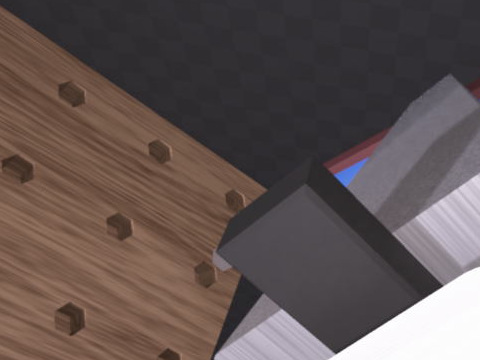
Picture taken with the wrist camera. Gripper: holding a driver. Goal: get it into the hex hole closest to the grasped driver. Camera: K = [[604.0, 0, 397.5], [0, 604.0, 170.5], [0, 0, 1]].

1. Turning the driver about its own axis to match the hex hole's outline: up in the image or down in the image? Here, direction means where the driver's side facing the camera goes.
Down
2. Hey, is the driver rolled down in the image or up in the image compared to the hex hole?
Up
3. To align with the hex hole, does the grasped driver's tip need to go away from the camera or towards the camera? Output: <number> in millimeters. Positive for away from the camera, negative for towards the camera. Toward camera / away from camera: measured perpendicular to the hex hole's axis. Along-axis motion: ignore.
-3.2
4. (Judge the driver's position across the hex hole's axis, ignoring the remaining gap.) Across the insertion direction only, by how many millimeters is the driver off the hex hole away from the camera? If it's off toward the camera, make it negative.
+3.2 mm
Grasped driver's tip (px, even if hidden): x=222, y=258
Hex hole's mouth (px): x=205, y=274
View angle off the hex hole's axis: 34°
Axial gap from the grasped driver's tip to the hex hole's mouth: 7.9 mm
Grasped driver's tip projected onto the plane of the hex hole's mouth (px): x=210, y=264
